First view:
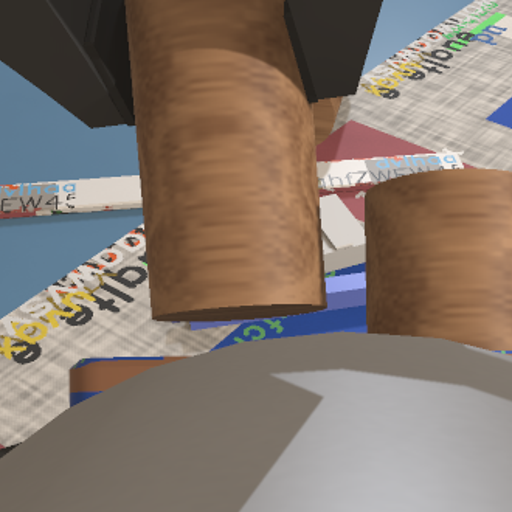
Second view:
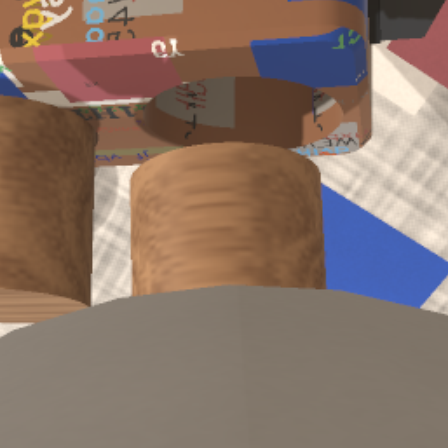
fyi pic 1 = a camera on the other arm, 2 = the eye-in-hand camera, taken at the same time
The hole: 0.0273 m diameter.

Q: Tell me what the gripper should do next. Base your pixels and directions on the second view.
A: Tilt the held shaft's rear end 2.6° left and 4.1° away from the camera, pivoting on its tip. Move the held shaft 2.3 mm right and 2.2 mm towards the camera. Then push it straight in.
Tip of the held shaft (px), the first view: (240, 313)
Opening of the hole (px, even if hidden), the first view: (222, 368)
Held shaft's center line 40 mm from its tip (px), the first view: (219, 44)
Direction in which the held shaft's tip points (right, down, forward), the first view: [0.07, 1.00, 0.05]
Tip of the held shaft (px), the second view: (225, 183)
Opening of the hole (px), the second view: (242, 118)
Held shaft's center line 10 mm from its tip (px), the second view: (227, 252)
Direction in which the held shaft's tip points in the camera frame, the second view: [-0.03, -0.99, 0.17]
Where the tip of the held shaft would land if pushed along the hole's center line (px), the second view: (226, 124)
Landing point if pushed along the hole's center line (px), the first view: (241, 368)
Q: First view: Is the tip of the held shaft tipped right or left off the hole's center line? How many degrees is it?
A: Right, 3.7°
